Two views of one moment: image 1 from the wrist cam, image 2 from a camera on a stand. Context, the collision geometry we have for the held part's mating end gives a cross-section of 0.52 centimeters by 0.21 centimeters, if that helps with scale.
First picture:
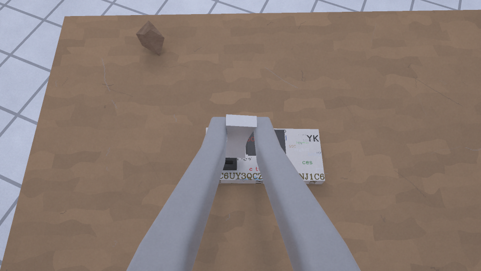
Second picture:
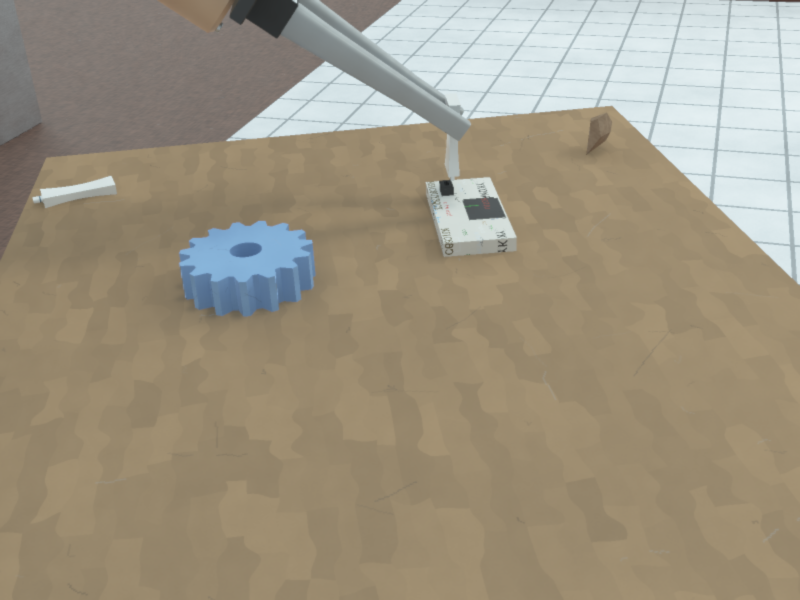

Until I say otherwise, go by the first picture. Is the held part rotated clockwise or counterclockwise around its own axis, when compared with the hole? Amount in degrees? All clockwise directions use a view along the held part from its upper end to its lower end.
0 degrees

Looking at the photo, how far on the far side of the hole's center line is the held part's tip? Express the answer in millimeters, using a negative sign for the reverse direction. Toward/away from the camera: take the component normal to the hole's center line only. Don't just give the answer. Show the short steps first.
The first picture: lower end at (232, 156), hole at (228, 162)
The second picture: lower end at (452, 178), hole at (446, 183)
Let g be the gap along the axis, d the offset away from the first picture's camera, and s the offset to the right in the first picture
s ≈ 1.7 mm
In the first picture it looks 3.6 mm out along the axis: 0.35 g + 0.94 d - 0.01 s = 3.6
In the second picture it looks 2.3 mm out along the axis: 0.92 g + 0.04 d - 0.4 s = 2.3
Solving: g = 3.1 mm, d = 2.7 mm
Final answer: 2.7

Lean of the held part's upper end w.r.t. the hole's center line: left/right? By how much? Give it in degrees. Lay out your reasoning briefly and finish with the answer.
Lower end at (232, 156)
30 mm back along its center line: (238, 133)
If it were straight, that would be at (233, 133)
The difference has a component of 5.2 px right
At about 2.04 px/mm, that's 5.2 / 2.04 = 2.5 mm
Its upper end leans asin(2.5 / 30) = 5° that way, so its lower end points left
Final answer: Right, 5 degrees
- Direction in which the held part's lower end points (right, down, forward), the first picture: [-0.12, 0.44, 0.89]
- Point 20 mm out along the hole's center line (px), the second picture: (445, 146)
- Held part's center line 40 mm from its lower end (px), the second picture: (452, 104)
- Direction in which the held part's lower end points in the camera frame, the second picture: [0.02, 0.82, 0.57]
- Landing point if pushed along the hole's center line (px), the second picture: (452, 184)
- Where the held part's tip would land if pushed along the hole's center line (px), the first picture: (232, 158)
